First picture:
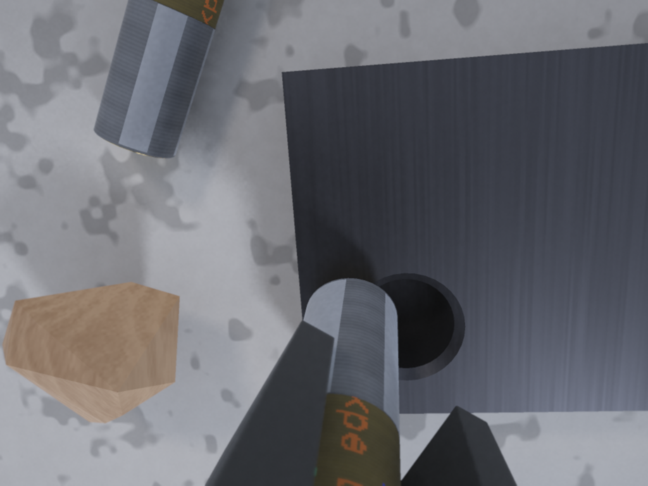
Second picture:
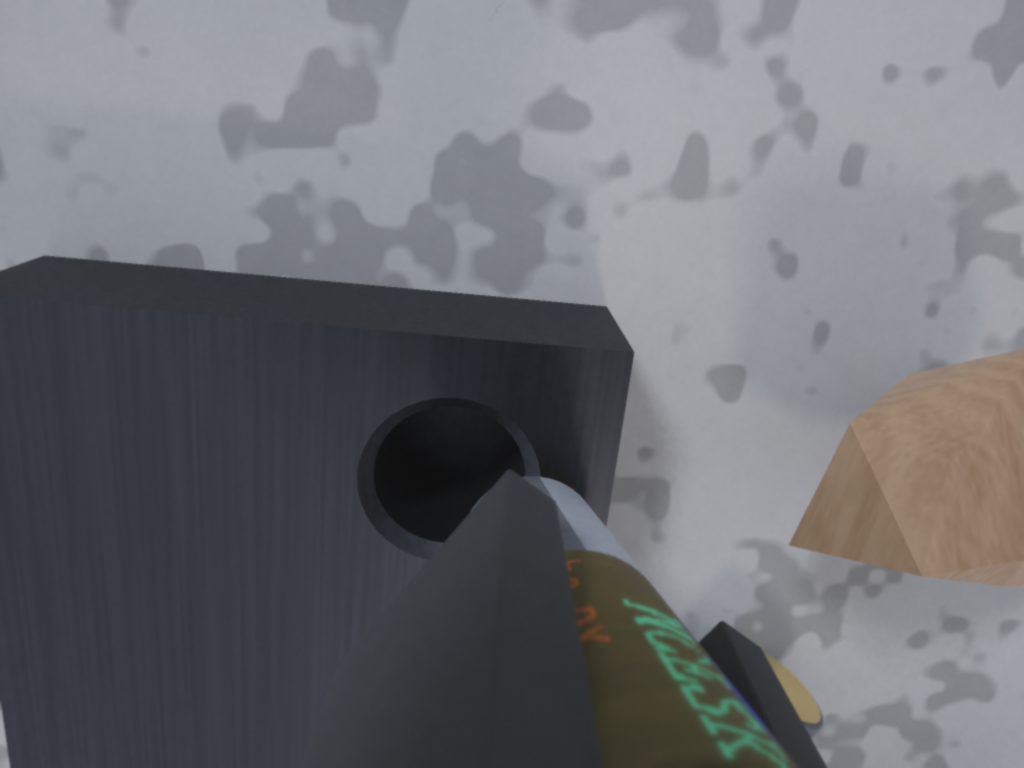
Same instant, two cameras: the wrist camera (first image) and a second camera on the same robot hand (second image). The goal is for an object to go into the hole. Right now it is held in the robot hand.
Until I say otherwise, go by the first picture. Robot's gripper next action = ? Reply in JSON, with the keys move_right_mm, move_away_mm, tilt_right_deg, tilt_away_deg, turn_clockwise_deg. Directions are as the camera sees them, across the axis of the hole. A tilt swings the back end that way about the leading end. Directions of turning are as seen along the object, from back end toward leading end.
{"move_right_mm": 8.7, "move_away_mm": 4.4, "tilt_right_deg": 3, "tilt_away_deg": -14, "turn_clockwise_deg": 0}
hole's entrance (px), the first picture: (406, 328)
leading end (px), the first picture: (351, 315)
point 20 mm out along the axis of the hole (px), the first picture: (418, 392)
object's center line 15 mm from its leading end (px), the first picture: (343, 383)
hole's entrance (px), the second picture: (449, 483)
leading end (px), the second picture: (530, 543)
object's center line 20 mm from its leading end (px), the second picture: (564, 623)
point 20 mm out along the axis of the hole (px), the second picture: (439, 596)
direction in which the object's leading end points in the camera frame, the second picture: [-0.11, -0.11, 0.99]
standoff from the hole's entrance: 4.0 mm
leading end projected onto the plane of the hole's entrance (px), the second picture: (527, 524)
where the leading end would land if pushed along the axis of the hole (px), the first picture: (352, 306)
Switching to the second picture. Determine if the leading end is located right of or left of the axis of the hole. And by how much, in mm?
8.3 mm right
